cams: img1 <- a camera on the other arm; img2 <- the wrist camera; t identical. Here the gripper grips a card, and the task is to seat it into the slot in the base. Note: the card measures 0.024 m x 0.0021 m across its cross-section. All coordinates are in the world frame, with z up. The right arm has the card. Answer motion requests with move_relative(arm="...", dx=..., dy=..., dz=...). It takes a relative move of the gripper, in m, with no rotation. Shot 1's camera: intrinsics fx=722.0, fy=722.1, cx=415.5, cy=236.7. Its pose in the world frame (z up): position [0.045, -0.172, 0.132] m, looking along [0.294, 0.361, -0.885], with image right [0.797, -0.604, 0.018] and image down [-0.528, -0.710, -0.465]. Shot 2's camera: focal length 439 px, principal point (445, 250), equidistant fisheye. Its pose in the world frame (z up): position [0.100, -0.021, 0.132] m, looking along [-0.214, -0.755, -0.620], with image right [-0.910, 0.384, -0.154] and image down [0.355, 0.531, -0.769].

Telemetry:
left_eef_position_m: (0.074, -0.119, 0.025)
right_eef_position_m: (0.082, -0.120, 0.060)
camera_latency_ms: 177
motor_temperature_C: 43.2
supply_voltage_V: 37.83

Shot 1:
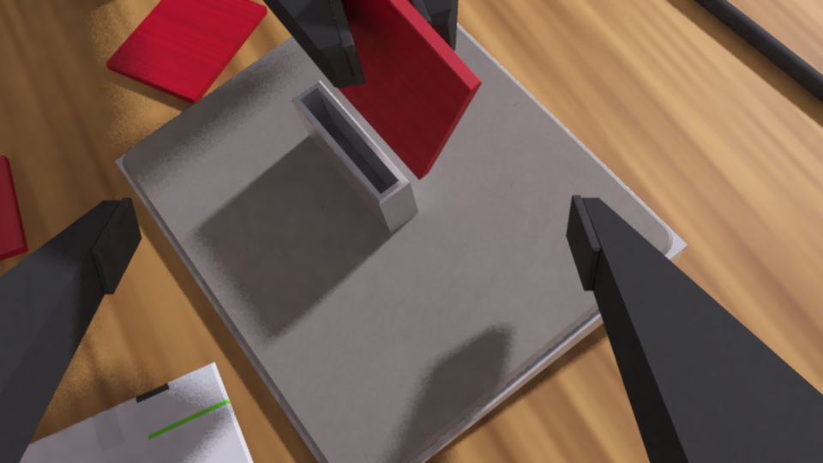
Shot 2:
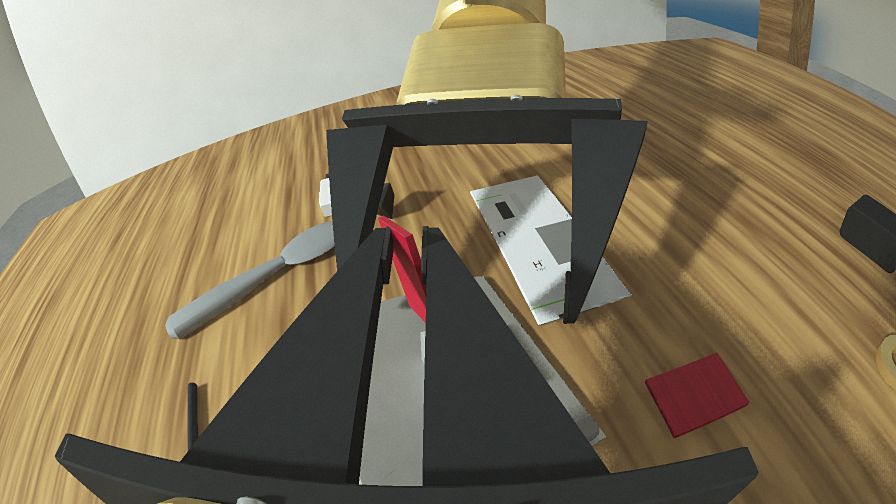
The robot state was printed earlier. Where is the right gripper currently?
(0.082, -0.120, 0.060)
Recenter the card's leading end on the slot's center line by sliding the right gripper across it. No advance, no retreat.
move_relative(arm="right", dx=-0.003, dy=0.008, dz=-0.001)
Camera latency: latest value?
177 ms
